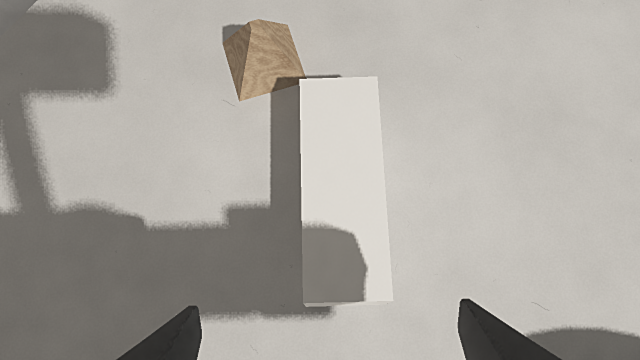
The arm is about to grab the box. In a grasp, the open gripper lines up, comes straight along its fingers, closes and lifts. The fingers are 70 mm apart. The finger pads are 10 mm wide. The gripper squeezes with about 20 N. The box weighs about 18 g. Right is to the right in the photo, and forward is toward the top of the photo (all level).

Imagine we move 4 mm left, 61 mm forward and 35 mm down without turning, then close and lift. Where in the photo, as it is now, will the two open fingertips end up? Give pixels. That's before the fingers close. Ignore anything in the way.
(225, 155) and (410, 150)

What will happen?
The fingers miss it, and close on air.
